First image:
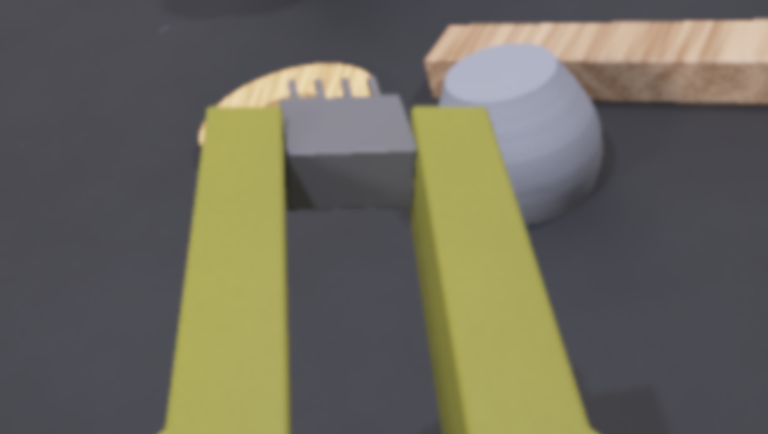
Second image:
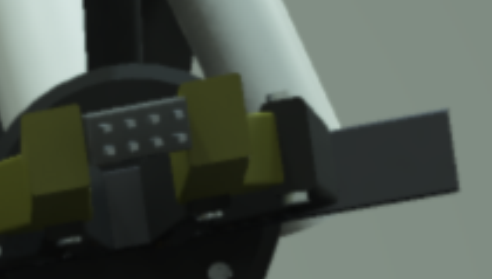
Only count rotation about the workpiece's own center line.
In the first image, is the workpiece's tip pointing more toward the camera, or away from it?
away

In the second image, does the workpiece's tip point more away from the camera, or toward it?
toward
